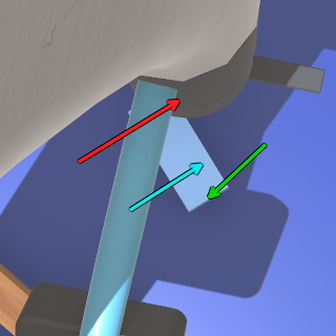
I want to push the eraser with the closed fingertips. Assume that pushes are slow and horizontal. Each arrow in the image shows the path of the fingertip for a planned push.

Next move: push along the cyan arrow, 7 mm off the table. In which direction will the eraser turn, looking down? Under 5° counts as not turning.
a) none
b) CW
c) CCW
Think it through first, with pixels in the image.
The push goes from [131, 209] to [200, 165].
In the image, it goes mostly right.
The center of mass is at [178, 150].
The push's line passes below the center of mass.
Pushing right, below the center of mass, turns it counterclockwise.
Answer: c
